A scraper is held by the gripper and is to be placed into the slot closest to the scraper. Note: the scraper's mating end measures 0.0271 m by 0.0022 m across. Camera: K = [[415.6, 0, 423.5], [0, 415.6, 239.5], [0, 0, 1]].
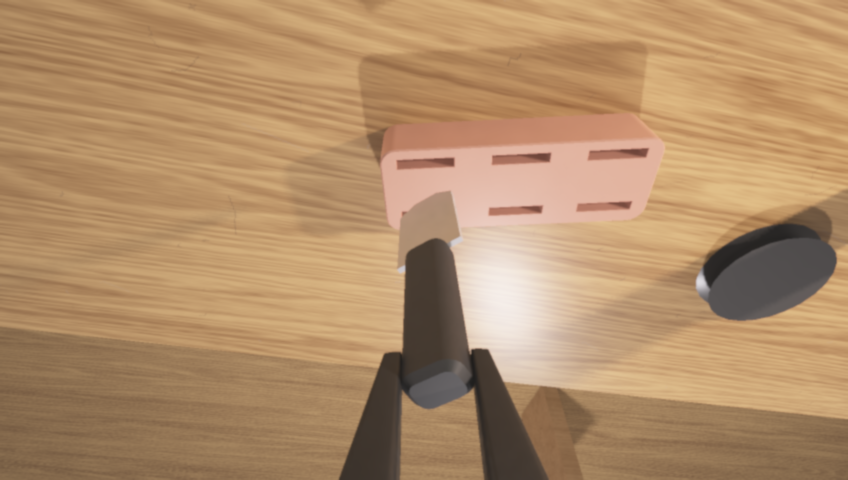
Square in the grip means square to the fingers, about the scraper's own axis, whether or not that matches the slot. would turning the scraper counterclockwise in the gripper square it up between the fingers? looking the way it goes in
no

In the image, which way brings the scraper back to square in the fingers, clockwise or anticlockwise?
clockwise

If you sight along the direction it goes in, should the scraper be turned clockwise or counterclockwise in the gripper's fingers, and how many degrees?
Clockwise, 28 degrees

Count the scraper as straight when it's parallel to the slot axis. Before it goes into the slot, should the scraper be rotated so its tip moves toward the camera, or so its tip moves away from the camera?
It should be rotated so its tip moves toward the camera.

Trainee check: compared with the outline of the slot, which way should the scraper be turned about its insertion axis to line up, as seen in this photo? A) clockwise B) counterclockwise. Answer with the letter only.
A

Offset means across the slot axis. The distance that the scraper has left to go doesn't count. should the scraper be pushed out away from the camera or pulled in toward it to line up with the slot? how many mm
pulled in toward the camera, 4.4 mm
